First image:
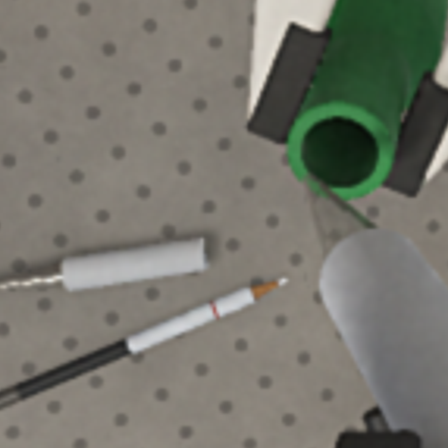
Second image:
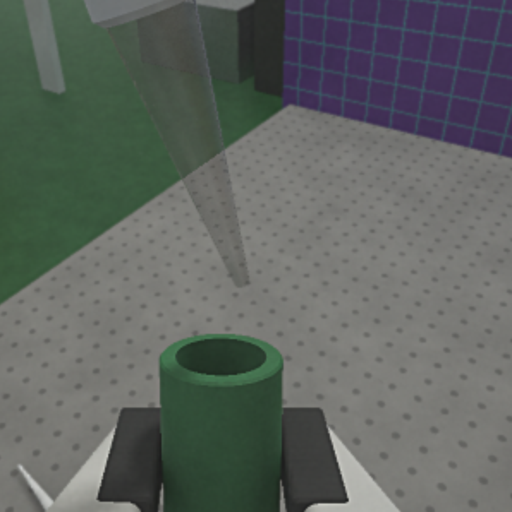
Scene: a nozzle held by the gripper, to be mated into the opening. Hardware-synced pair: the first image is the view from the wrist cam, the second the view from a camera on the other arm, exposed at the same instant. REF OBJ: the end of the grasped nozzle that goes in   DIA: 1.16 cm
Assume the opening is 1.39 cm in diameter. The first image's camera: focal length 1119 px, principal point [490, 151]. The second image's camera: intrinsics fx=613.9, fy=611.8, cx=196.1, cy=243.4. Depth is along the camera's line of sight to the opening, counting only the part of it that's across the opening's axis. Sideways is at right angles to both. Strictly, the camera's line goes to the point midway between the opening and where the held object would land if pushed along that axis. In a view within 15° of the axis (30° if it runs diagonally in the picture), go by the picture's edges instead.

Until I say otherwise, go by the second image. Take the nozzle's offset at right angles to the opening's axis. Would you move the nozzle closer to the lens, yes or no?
Yes

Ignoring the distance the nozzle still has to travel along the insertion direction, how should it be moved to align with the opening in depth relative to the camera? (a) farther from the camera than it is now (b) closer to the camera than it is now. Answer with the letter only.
b

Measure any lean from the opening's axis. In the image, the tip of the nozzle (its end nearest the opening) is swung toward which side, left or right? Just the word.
right

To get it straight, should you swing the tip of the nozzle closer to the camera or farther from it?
closer

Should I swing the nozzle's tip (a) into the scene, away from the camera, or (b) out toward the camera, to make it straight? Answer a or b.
b
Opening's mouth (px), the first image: [339, 152]
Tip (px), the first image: [308, 180]
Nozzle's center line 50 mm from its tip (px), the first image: [388, 303]
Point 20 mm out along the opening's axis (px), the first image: [323, 201]
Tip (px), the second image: [242, 283]
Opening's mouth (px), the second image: [220, 355]
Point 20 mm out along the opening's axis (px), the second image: [220, 227]
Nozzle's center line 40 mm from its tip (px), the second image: [151, 17]
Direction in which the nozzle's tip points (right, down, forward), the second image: [0.31, 0.85, 0.42]
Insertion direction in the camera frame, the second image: [0.01, 0.97, 0.23]
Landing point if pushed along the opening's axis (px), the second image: [242, 350]
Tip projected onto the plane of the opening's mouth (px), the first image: [318, 154]

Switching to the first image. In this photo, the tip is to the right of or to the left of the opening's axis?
Left

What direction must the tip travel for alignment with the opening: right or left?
Right

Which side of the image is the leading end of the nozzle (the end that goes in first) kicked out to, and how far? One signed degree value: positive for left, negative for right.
18°

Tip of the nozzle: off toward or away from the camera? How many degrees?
Away, 12°

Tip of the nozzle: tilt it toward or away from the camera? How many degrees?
Toward, 12°
